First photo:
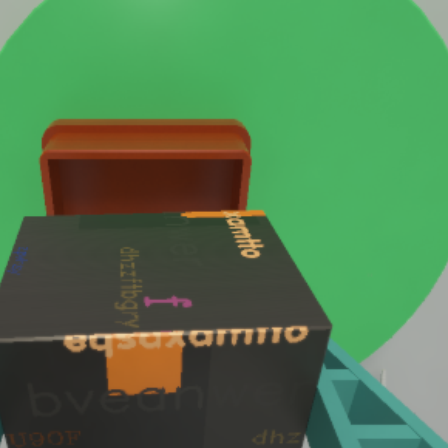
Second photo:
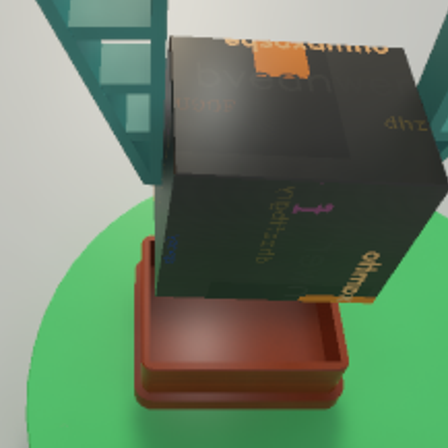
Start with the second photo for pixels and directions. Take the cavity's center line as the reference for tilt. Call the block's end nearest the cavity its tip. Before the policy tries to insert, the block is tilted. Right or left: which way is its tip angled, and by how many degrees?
Left, 4 degrees
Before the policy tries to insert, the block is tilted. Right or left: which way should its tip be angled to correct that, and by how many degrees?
Right, 4 degrees
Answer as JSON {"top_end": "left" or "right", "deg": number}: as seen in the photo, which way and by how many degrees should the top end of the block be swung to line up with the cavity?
{"top_end": "left", "deg": 4}
